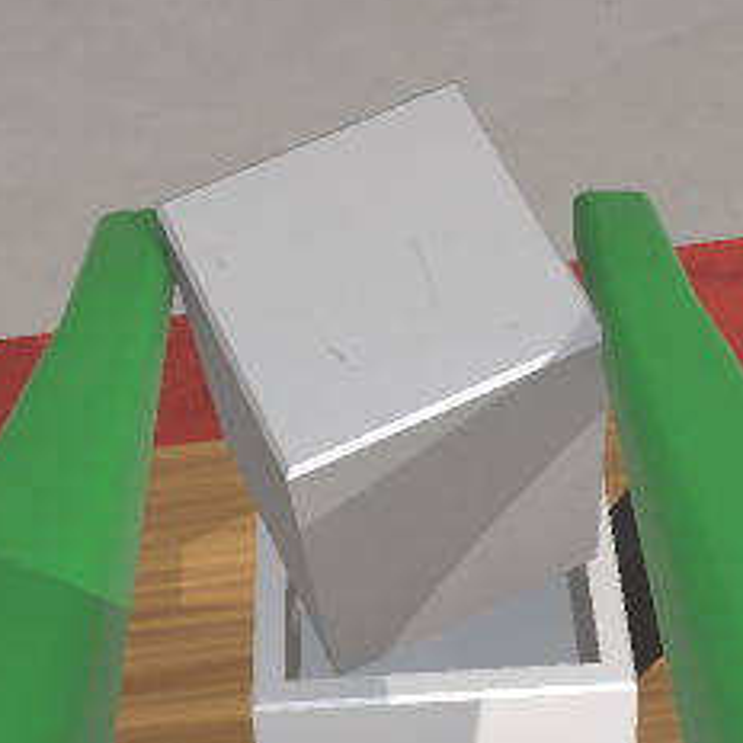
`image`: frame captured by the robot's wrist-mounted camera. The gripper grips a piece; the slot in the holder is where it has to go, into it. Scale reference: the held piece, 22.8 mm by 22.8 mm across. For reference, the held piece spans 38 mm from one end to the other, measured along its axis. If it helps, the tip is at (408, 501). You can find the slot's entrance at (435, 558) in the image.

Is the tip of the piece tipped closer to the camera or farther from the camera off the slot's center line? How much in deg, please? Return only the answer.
Farther, 22°
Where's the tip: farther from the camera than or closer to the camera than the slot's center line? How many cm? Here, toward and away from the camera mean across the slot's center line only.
Farther, 0.11 cm
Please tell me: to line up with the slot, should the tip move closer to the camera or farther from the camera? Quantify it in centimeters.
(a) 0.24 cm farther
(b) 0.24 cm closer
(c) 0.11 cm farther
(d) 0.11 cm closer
d
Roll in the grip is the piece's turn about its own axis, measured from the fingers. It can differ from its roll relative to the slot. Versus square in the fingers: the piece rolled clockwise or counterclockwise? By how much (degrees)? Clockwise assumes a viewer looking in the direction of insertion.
Counterclockwise, 23°
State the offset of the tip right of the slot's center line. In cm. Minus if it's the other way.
-0.20
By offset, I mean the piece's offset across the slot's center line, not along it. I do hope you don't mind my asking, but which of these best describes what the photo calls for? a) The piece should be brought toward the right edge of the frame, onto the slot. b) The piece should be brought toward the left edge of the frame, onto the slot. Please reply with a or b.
a
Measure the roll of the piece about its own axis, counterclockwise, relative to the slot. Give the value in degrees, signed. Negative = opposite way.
22
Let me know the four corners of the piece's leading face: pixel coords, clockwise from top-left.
(234, 447), (469, 343), (588, 557), (341, 672)
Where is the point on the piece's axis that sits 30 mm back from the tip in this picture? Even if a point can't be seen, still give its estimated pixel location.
(384, 321)
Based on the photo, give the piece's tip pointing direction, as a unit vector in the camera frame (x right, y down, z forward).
[0.05, 0.50, 0.87]
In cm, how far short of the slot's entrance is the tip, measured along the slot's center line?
0.56 cm
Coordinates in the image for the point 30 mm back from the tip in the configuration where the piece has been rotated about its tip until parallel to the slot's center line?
(392, 201)
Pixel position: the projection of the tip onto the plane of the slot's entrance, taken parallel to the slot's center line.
(410, 550)
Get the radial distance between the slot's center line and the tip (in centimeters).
0.23 cm
